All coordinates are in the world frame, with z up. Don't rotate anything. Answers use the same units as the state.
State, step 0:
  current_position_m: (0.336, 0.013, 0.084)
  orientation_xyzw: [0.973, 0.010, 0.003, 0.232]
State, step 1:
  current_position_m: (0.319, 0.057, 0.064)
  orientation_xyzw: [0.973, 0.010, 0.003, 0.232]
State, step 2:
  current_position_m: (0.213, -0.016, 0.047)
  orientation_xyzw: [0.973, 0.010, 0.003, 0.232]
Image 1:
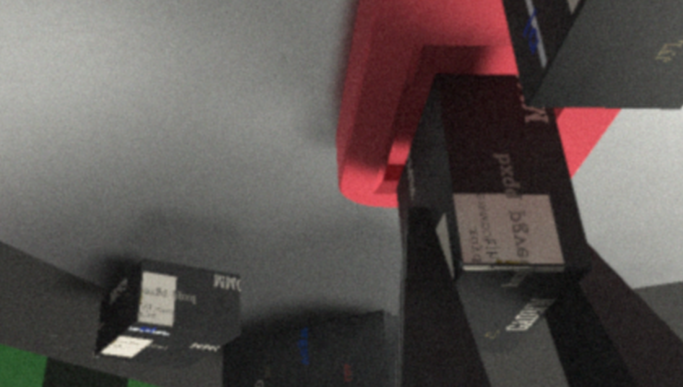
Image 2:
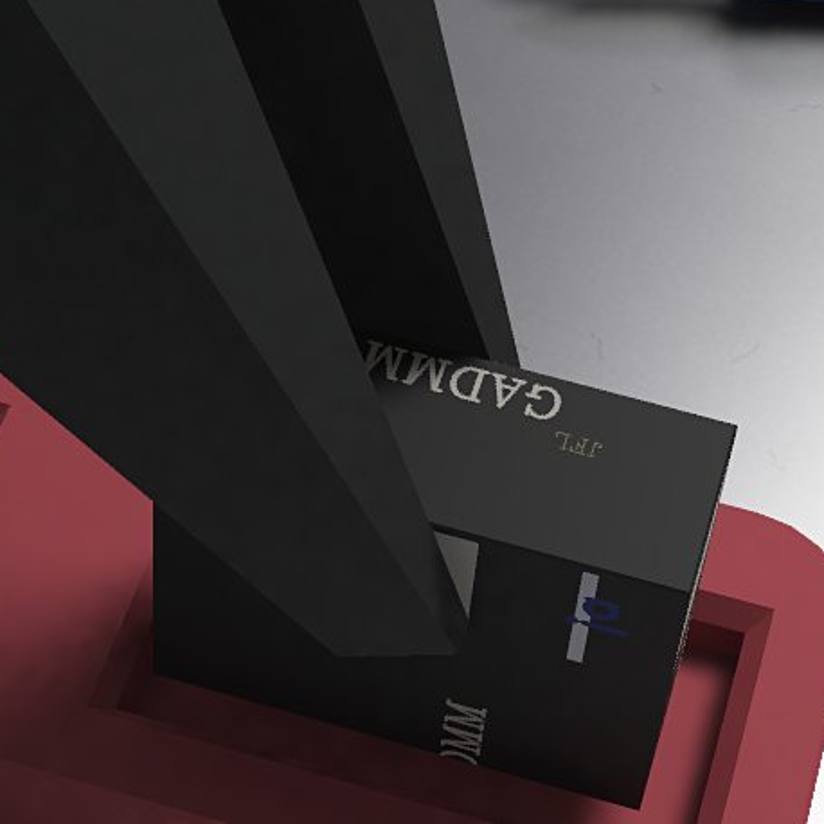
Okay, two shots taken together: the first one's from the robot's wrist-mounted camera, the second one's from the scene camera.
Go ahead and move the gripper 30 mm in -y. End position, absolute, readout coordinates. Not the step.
(0.213, -0.046, 0.047)

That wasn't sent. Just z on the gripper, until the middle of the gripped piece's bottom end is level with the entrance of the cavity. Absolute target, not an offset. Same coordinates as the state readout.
(0.213, -0.016, 0.045)
